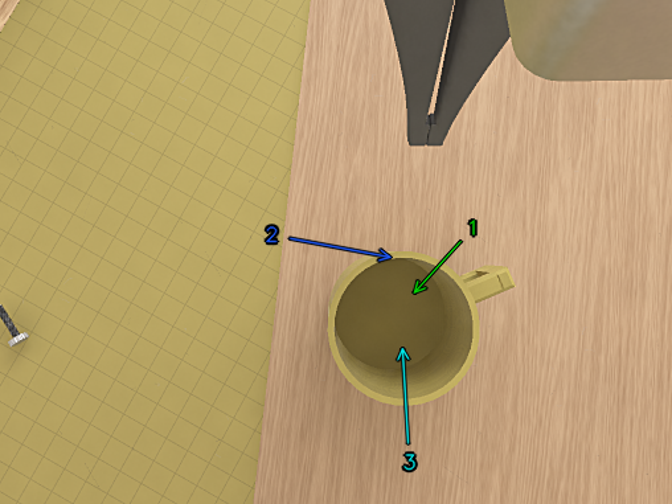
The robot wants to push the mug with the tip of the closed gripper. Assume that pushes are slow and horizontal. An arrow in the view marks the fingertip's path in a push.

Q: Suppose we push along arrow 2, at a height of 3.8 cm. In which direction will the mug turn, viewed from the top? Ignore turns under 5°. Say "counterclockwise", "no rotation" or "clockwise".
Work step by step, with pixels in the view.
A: The push goes from (289, 238) to (390, 257).
In the view, it goes mostly right.
The center of mass is at (402, 313).
The push's line passes above the center of mass.
Pushing right, above the center of mass, turns it clockwise.
Answer: clockwise
